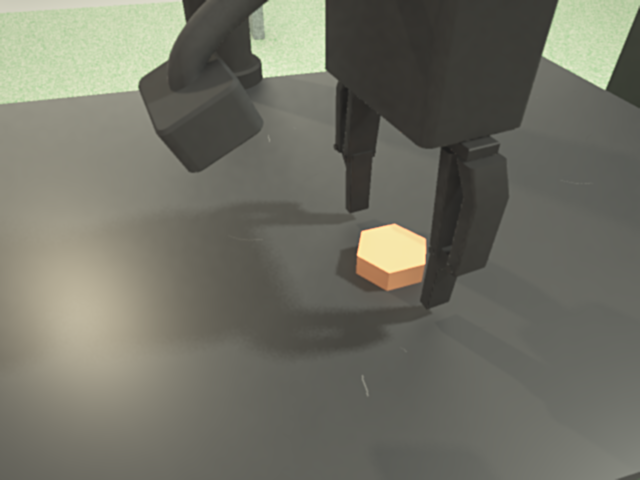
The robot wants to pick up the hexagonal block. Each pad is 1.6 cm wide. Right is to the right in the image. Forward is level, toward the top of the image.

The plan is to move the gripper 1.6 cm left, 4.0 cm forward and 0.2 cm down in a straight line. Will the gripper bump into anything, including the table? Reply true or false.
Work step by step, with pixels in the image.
Path of the gripper's tip: (391, 249) to (362, 214)
Height above the table: 1.0 cm to 0.8 cm
After 2.1 cm, a finger hits the hexagonal block at (424, 263).
Answer: true
